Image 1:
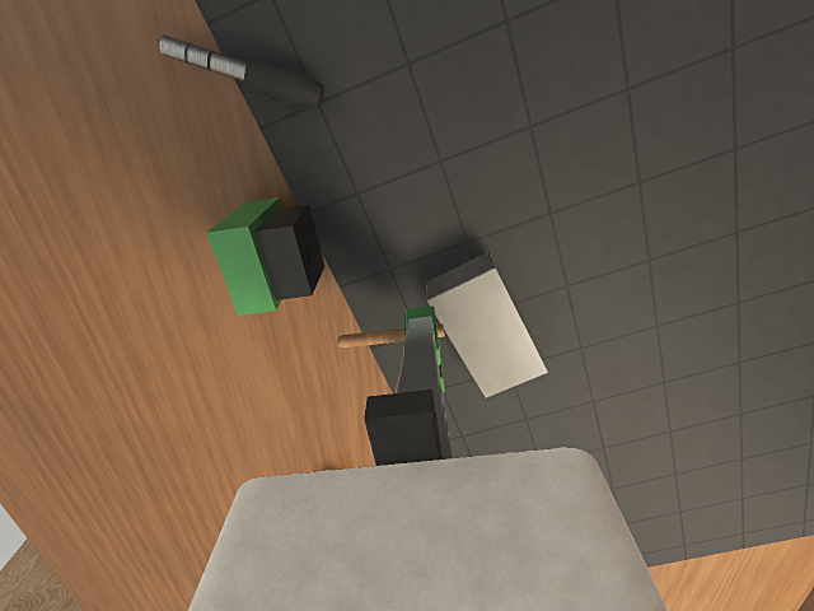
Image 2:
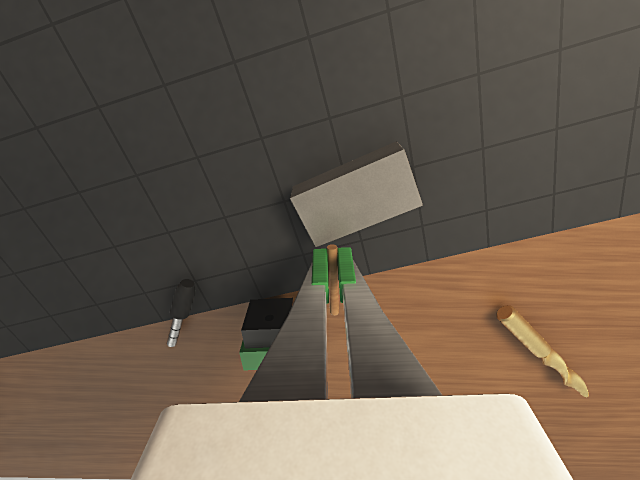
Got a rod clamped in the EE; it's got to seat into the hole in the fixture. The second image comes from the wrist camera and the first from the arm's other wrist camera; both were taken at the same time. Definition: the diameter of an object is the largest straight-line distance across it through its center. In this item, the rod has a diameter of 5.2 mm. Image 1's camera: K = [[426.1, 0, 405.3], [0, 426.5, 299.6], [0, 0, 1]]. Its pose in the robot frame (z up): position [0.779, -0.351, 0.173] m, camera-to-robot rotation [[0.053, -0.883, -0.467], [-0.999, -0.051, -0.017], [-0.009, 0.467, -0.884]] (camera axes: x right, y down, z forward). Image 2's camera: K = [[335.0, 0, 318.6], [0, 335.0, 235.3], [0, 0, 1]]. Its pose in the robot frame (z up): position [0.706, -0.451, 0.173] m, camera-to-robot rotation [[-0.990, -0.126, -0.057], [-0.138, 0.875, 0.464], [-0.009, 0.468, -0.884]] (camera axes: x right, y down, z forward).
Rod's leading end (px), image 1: (337, 341)
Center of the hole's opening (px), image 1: (308, 255)
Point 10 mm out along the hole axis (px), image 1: (335, 251)
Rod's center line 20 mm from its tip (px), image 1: (385, 336)
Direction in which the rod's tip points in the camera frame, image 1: [-0.99, 0.11, 0.08]
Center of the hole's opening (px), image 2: (269, 317)
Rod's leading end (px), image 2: (334, 314)
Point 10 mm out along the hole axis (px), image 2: (267, 304)
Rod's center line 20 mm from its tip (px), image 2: (333, 285)
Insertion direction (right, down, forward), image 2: [0.06, 0.88, 0.47]
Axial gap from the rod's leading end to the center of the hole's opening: 2.6 mm
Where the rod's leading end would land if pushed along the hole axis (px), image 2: (334, 318)
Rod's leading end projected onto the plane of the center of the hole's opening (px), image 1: (330, 342)
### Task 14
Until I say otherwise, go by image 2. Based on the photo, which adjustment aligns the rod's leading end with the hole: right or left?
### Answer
Left
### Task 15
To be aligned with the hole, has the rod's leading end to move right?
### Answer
No
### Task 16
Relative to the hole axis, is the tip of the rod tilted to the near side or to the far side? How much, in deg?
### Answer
0.3° to the far side
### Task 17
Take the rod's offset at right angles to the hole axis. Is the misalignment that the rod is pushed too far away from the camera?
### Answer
No
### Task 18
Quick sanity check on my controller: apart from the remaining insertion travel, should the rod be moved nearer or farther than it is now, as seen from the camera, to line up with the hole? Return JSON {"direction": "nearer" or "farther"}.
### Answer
{"direction": "farther"}
